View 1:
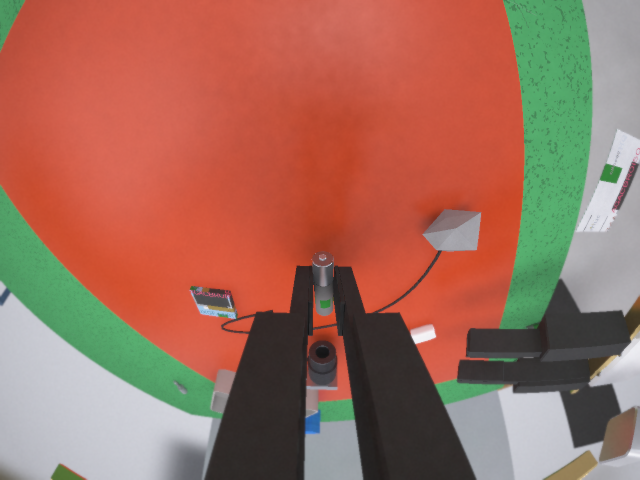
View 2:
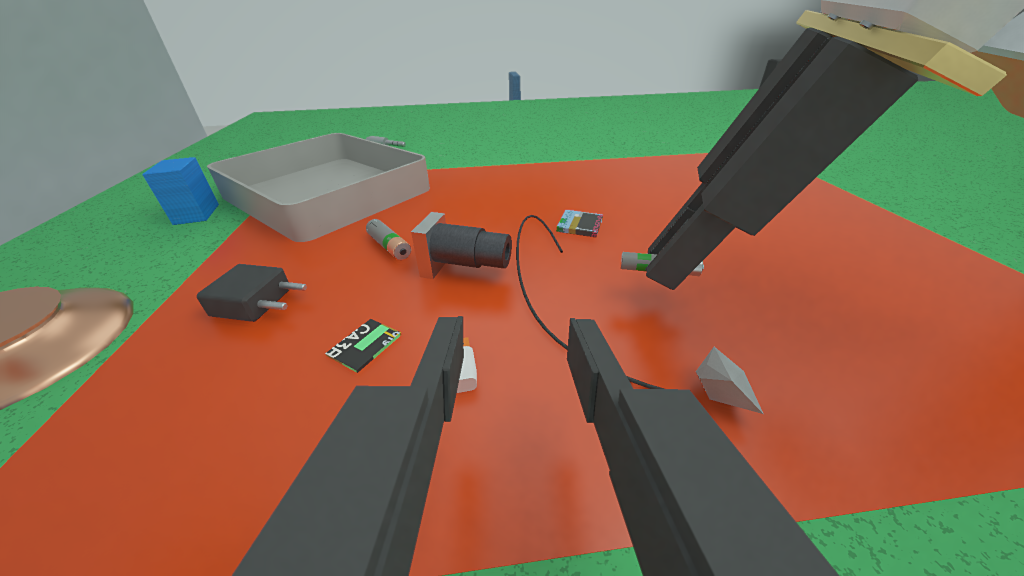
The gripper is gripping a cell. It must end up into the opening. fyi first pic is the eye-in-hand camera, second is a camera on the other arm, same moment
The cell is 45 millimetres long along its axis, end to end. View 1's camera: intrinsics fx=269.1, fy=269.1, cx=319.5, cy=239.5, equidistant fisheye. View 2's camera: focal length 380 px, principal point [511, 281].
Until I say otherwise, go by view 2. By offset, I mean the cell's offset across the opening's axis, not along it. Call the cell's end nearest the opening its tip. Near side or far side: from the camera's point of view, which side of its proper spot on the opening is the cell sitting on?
Near side
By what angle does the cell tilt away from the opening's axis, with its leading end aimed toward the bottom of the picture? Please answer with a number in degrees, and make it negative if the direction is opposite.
+2.3
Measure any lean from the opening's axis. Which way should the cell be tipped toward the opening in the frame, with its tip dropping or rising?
rising
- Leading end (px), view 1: [324, 308]
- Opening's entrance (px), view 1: [322, 351]
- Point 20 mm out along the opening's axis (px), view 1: [322, 340]
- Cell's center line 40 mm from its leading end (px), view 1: [322, 264]
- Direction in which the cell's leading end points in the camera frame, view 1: [0.03, 0.73, 0.68]
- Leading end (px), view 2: [621, 260]
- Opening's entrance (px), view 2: [507, 251]
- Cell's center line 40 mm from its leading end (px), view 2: [693, 266]
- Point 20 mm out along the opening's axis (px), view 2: [537, 255]
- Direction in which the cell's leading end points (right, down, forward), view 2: [-0.97, -0.10, 0.23]
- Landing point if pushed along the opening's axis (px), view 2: [506, 245]
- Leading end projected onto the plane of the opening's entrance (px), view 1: [323, 357]
